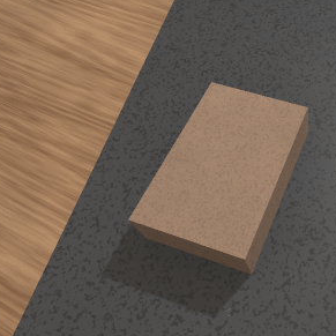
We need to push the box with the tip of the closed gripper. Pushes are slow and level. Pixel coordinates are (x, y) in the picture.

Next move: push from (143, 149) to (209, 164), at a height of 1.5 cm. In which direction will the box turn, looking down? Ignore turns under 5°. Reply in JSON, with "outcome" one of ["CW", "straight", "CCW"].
{"outcome": "straight"}
